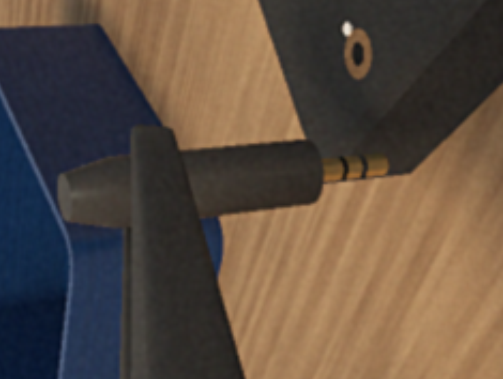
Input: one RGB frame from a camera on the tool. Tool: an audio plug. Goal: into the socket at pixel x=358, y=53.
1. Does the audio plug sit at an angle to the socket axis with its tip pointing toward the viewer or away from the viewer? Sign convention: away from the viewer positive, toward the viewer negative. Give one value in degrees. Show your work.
If it were straight, the audio plug would be seen about 57° from end-on
It's seen about 57° from end-on
Its rear end leans 57 - 57 = 0°
Final answer: 0
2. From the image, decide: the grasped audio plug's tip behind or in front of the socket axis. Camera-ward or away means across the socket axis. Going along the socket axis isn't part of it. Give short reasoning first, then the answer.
Tip at (384, 163), socket at (358, 53)
Gap along the axis ≈ 0.2 mm
Pushed straight in, it lands at (385, 163)
Its miss has a component of 20.8 px toward the viewer
Scale that way ≈ 3.45 px/mm
Offset = 20.8 / 3.45 = 6.0 mm
Final answer: in front
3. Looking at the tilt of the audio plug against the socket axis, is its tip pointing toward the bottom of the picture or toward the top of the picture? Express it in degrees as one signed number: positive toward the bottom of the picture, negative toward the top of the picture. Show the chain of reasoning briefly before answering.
Tip at (384, 163)
50 mm back along its center line: (78, 196)
If it were straight, that would be at (78, 196)
The difference has a component of 0.0 px toward the bottom of the picture
At about 7.33 px/mm, that's 0.0 / 7.33 = 0.0 mm
Its rear end leans asin(0.0 / 50) = 0° that way
Final answer: 0
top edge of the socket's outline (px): (357, 41)
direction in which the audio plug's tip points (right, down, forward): [0.89, -0.14, 0.43]
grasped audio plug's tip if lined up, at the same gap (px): (357, 53)
